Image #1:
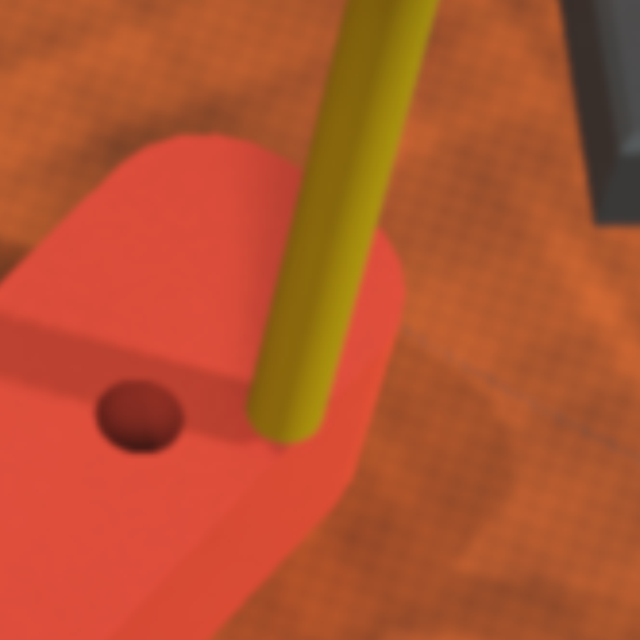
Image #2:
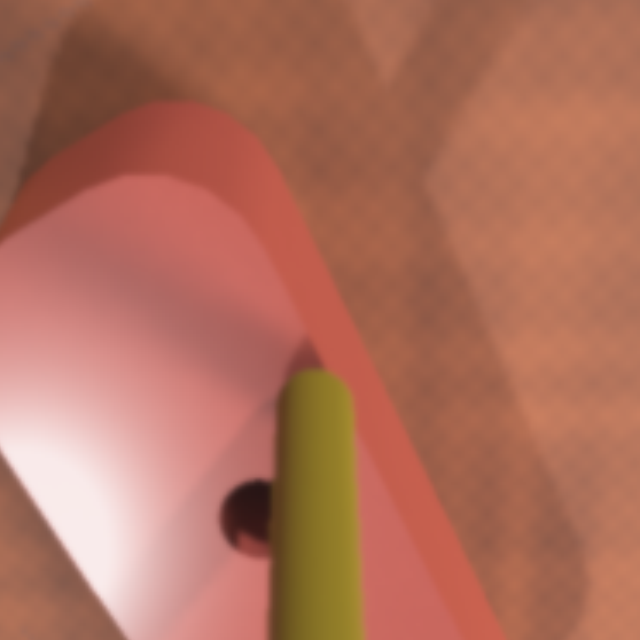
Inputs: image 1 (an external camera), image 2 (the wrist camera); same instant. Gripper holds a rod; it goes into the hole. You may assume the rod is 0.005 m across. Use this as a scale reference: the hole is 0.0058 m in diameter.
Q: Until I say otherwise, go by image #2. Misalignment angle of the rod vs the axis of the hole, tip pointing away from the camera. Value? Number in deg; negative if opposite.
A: -2

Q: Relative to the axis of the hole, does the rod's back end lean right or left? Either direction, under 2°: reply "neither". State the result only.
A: neither

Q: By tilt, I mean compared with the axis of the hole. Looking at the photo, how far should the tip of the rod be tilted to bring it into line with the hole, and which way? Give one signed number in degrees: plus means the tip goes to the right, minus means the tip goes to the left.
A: 2°

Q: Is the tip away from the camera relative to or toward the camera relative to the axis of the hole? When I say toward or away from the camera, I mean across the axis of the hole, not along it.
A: toward

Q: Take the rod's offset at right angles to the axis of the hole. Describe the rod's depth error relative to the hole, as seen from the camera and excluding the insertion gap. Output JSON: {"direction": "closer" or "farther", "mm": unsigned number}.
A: {"direction": "closer", "mm": 8.6}
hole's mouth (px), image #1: (139, 416)
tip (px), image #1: (284, 409)
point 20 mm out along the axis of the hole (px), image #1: (182, 231)
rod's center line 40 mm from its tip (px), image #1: (383, 32)
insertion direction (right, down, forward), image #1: [-0.05, 0.48, 0.88]
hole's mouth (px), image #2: (260, 519)
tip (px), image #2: (314, 408)
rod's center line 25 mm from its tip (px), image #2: (315, 609)
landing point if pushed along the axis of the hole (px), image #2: (315, 398)
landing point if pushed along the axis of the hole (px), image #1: (280, 424)
